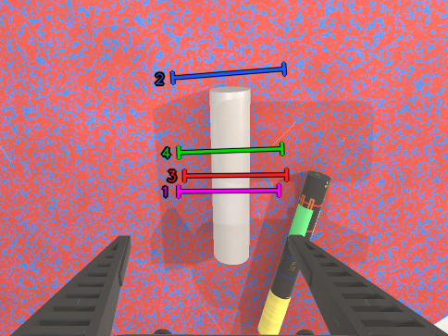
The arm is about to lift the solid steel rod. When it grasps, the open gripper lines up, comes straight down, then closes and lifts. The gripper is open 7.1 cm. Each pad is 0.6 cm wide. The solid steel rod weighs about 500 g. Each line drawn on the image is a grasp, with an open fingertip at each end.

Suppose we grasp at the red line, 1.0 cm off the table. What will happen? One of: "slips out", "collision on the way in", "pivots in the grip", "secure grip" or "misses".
secure grip
